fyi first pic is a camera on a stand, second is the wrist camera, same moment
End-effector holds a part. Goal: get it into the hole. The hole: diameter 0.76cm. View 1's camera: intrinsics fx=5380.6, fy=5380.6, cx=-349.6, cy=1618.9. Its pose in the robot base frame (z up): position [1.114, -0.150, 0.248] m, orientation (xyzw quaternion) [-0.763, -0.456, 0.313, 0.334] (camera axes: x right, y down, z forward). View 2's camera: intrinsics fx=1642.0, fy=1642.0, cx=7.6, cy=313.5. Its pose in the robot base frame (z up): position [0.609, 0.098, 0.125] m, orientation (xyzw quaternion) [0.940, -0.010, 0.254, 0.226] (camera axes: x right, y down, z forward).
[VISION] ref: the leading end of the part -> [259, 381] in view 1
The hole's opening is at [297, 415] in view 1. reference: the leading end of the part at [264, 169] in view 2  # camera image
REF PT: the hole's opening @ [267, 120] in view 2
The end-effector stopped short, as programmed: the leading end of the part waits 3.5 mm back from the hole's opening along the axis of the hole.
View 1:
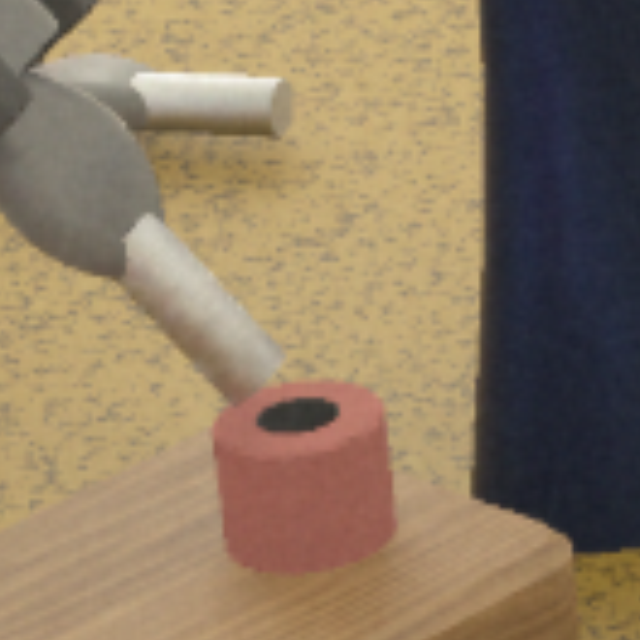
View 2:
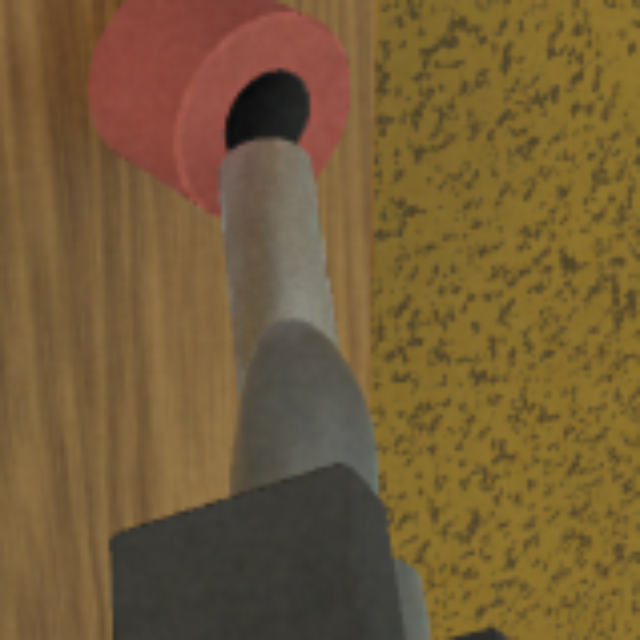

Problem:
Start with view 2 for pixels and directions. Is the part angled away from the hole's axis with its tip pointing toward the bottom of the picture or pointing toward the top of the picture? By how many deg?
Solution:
up, 36°

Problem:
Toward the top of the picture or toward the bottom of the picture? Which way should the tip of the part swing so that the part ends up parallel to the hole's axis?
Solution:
down

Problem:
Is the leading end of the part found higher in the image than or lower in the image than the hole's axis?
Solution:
lower

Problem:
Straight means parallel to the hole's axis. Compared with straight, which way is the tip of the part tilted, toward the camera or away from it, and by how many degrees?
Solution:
Away from the camera, 11°

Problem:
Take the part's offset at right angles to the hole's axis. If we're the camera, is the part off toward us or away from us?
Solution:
toward us

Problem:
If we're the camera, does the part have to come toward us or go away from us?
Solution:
away from us
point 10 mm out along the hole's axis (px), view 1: [286, 316]
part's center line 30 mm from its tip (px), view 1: [41, 146]
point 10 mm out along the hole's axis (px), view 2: [354, 167]
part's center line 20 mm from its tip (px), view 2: [291, 394]
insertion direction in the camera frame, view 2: [-0.48, -0.42, 0.77]
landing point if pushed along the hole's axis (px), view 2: [236, 152]
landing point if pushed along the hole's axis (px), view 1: [263, 415]

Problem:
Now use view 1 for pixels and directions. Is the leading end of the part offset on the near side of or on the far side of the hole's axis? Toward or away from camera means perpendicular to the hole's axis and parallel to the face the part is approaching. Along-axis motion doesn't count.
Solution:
far side

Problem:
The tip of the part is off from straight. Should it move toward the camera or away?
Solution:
away

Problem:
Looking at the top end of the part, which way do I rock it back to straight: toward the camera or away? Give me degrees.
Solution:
Toward the camera, 11°
